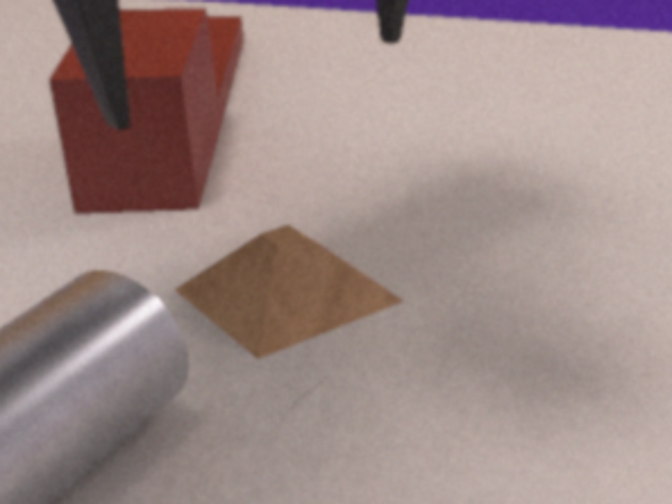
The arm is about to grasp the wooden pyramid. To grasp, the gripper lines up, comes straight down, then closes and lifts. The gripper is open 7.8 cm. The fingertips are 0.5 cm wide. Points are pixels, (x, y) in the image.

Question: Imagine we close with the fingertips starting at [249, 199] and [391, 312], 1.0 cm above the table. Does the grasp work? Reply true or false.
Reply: false
